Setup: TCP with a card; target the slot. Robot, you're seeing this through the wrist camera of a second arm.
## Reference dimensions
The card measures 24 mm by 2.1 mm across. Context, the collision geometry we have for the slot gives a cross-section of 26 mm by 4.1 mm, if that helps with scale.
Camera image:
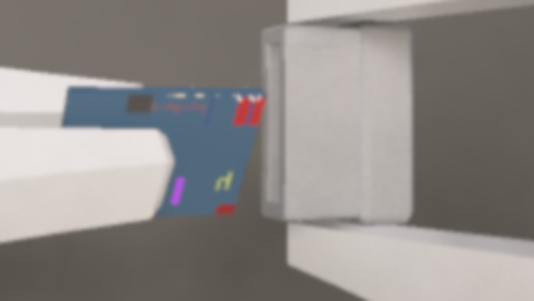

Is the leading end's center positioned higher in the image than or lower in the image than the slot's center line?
Lower
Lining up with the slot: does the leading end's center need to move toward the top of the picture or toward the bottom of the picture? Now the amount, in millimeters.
Up, 5.0 mm
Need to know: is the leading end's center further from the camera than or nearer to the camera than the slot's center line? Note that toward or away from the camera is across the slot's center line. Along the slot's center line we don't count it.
Further
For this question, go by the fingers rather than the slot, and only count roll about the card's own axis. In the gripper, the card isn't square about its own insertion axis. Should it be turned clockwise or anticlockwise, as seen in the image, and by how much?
clockwise, 8.0°
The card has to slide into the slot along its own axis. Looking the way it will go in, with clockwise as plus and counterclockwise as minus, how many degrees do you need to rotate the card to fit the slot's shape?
-34.3°
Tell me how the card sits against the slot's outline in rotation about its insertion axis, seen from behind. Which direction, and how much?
Clockwise, 34.3 degrees
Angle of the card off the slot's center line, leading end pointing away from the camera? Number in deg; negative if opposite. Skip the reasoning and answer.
0.0
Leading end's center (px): (248, 153)
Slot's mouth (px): (273, 123)
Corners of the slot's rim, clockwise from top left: (267, 45), (278, 43), (278, 202), (267, 200)
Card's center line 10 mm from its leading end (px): (191, 153)
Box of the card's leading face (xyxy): [229, 88, 267, 213]
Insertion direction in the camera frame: [0.95, 0.00, 0.30]
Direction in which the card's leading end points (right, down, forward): [0.95, 0.00, 0.30]
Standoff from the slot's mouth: 3.9 mm
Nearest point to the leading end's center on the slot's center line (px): (251, 123)
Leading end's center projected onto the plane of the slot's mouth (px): (269, 153)
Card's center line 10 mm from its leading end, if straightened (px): (191, 153)
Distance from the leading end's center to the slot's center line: 5.2 mm
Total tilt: 0.0 degrees
